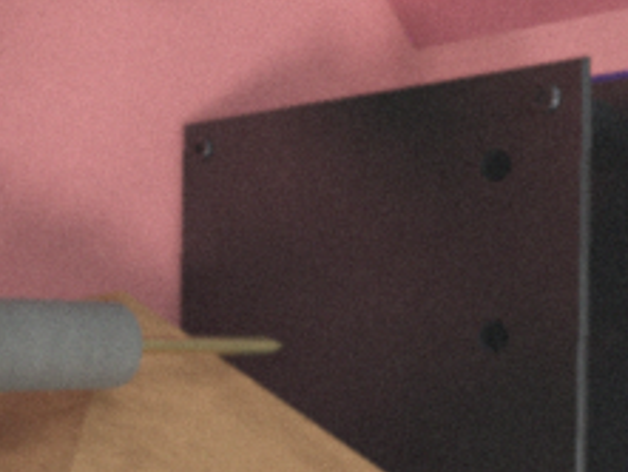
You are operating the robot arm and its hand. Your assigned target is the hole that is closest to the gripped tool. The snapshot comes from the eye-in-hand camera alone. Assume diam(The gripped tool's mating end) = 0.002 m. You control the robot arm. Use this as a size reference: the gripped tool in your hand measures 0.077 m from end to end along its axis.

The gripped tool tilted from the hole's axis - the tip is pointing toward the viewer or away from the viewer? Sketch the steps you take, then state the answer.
If it were straight, the gripped tool would be seen about 36° from end-on
It's seen about 38° from end-on
Its back end leans 38 - 36 = 2° away from the viewer, so its tip points toward the viewer
Answer: toward
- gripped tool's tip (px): (281, 346)
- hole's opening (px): (493, 336)
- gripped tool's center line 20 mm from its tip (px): (165, 345)
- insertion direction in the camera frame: [0.74, 0.01, 0.67]
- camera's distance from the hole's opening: 18.3 cm
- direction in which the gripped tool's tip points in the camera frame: [0.77, 0.01, 0.64]
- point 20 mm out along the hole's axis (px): (425, 335)
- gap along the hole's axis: 52.3 mm
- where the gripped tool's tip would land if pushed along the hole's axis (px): (488, 347)
